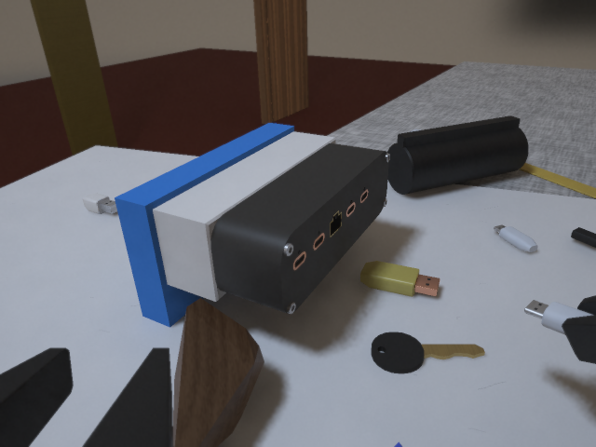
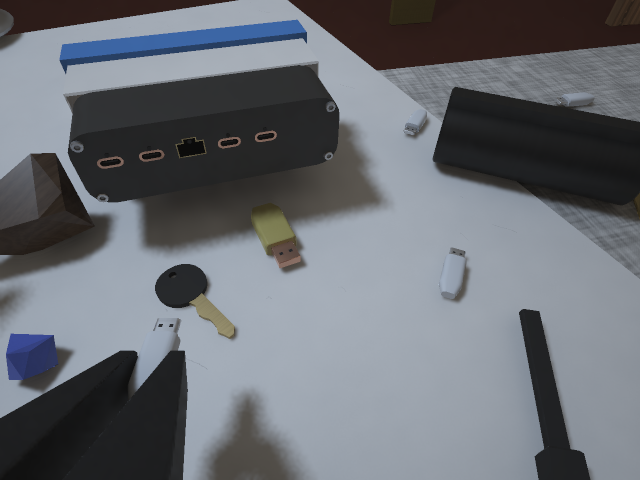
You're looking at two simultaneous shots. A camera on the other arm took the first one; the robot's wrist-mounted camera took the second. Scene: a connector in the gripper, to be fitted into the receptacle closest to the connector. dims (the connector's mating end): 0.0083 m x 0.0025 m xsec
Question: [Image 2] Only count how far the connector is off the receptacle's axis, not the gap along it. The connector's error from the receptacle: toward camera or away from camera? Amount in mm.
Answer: Away from camera, 4.8 mm.
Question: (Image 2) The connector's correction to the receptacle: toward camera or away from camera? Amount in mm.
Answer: Toward camera, 4.8 mm.
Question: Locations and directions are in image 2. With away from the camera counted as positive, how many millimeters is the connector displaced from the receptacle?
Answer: 4.8 mm
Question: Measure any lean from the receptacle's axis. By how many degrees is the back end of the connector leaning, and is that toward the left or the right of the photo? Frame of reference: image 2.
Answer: 19°, toward the left.
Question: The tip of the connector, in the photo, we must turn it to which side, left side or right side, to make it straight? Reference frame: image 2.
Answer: left
